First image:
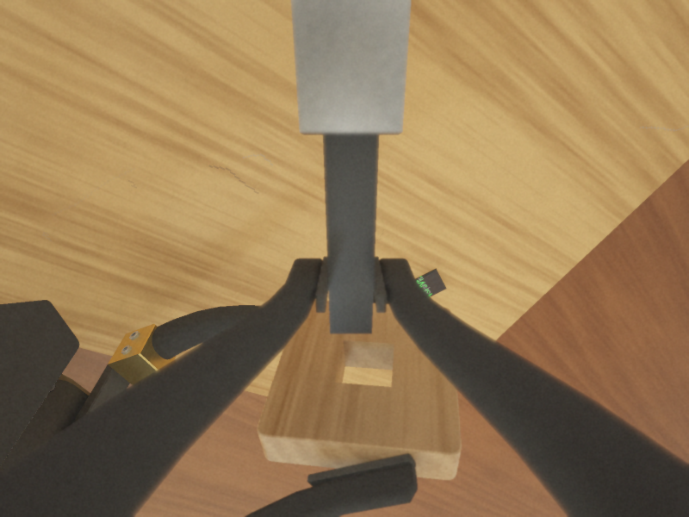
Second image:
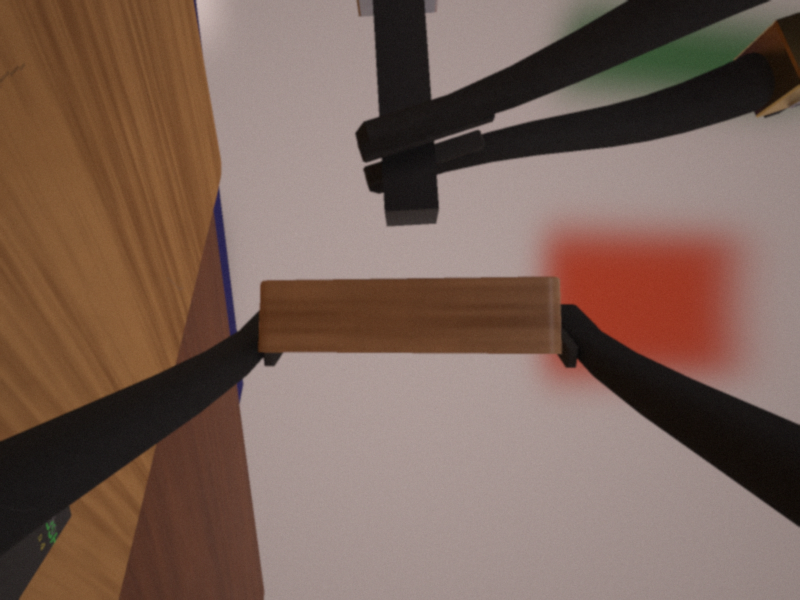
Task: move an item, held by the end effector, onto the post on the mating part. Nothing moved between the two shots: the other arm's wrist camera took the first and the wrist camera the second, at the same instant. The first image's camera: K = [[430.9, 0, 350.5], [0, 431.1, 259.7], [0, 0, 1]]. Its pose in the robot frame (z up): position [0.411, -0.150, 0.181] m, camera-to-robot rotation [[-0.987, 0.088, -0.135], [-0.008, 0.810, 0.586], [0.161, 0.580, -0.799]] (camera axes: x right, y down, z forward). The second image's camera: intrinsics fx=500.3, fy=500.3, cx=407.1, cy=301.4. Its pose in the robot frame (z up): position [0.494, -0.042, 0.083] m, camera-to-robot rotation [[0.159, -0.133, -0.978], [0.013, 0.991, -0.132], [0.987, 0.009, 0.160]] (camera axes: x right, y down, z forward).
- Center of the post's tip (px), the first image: (351, 320)
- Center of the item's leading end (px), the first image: (365, 362)
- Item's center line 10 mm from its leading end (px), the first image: (366, 384)
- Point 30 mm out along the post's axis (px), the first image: (351, 396)
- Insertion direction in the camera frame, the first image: [0.00, -0.84, -0.55]
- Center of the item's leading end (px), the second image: (419, 292)
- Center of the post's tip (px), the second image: (411, 218)
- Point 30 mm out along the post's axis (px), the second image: (421, 367)
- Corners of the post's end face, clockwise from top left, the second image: (384, 211), (439, 208), (436, 223), (386, 226)
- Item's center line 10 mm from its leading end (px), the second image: (419, 341)
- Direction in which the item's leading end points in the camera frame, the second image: [0.00, -1.00, 0.08]
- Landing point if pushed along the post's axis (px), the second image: (415, 223)
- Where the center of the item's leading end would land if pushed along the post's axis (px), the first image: (366, 321)
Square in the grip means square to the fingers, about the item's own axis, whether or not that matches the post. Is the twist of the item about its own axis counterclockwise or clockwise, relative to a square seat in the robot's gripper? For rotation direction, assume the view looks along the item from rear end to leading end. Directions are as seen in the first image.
Counterclockwise
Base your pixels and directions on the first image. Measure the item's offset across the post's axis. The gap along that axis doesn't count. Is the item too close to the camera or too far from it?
Too close
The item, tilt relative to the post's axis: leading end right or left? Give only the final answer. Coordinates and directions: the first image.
Left
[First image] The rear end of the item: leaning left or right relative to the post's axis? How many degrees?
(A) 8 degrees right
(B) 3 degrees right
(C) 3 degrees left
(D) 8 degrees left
B
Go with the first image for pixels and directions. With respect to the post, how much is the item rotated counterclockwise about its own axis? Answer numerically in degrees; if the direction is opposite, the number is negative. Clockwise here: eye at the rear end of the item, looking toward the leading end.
8
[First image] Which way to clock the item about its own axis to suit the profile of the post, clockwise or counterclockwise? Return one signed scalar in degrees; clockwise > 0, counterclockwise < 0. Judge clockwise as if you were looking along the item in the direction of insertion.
8
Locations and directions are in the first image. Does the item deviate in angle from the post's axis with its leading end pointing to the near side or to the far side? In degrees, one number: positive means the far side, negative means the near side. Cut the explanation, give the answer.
-4
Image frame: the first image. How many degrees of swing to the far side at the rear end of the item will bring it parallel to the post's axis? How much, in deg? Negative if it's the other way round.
-4
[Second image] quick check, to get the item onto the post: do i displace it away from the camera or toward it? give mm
toward the camera, 4.1 mm
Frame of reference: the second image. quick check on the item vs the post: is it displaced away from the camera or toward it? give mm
away from the camera, 4.1 mm
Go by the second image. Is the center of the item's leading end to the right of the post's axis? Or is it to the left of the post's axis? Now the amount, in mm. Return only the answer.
Right, 0.6 mm
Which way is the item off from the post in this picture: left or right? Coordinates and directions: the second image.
right
